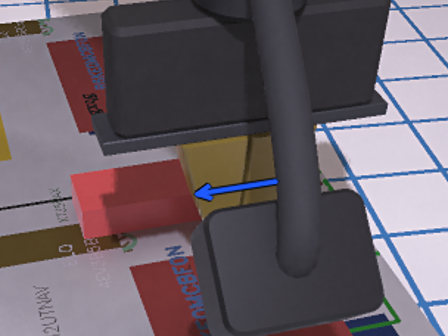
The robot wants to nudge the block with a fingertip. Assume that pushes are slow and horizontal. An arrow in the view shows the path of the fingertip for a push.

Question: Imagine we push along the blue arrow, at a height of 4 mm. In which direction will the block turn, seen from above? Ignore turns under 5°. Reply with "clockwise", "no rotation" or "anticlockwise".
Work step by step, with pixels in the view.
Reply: The push goes from (275, 181) to (197, 193).
In the view, it goes mostly left.
The center of mass is at (152, 194). Projected to the push's height, it's at (152, 201).
The push's line passes through the center of mass.
Pushing left, through the center of mass, slides it with almost no turn.
Answer: no rotation
